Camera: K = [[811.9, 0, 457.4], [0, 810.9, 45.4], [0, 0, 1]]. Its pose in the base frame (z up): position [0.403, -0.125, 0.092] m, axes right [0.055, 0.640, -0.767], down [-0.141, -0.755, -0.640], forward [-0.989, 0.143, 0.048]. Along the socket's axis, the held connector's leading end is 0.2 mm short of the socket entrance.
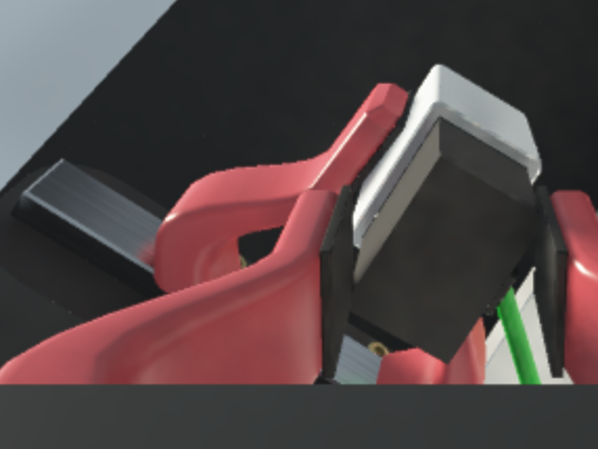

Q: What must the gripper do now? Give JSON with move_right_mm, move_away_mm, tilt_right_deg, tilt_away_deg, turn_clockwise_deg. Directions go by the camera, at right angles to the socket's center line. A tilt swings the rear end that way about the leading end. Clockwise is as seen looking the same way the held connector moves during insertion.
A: {"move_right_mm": 0.0, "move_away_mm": 0.0, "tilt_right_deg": 0, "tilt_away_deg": 0, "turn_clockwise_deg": 0}

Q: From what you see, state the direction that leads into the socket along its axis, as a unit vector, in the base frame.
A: [-0.94, 0.28, 0.18]

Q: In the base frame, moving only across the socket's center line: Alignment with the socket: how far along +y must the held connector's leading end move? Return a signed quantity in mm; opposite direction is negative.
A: 0.0

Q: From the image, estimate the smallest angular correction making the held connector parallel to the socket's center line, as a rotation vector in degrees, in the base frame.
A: [0, 0, 0]

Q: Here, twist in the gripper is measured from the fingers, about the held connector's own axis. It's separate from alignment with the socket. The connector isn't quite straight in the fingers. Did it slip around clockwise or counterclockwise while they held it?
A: It slipped around clockwise, 31.3 degrees.
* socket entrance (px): [444, 203]
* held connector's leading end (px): [444, 203]
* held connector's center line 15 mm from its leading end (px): [444, 249]
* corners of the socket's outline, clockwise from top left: [439, 115], [528, 168], [449, 286], [361, 237]
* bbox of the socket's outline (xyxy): [361, 115, 528, 286]
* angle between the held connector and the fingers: 0.0 deg
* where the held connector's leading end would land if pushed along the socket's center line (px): [444, 203]
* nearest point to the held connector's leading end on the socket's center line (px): [444, 203]
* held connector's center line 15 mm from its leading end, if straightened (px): [444, 249]
